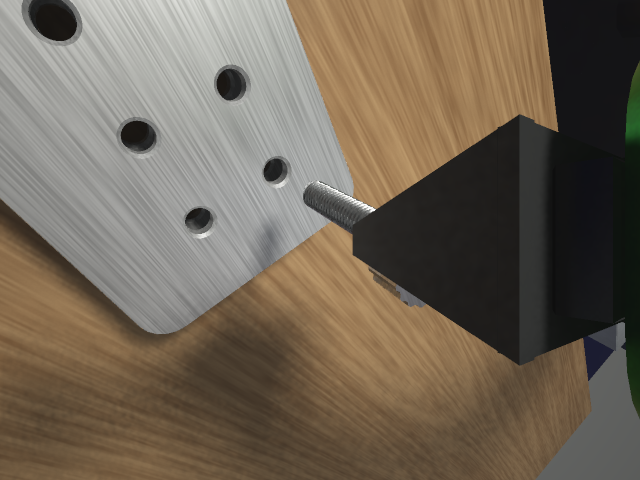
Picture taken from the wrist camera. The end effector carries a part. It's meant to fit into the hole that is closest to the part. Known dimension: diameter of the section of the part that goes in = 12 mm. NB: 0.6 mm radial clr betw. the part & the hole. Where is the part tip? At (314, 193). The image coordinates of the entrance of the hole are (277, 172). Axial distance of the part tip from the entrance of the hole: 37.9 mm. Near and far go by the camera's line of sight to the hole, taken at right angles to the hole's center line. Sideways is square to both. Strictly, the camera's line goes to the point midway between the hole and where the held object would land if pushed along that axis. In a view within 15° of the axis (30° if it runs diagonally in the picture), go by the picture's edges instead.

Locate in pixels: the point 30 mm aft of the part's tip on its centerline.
(355, 217)
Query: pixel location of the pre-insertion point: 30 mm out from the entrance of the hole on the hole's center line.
(305, 188)
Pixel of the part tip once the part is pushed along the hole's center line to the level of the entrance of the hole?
(276, 172)
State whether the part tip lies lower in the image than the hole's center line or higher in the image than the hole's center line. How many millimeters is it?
0 mm
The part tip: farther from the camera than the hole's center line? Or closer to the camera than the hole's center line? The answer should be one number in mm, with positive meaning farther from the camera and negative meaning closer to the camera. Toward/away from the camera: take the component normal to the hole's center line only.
0
